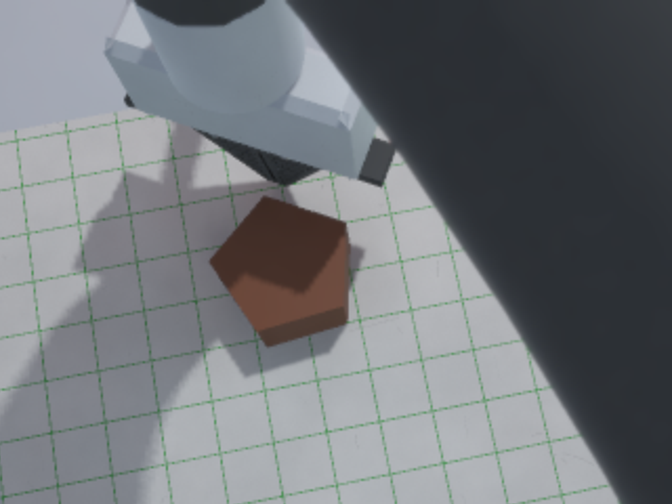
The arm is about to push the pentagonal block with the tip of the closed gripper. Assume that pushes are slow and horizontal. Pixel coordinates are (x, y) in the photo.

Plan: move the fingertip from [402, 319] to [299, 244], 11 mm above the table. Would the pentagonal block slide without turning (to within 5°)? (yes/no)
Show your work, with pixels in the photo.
In the photo, it goes mostly left.
The center of mass is at [288, 273].
The push's line passes above the center of mass.
Pushing left, above the center of mass, turns it counterclockwise.
Answer: no
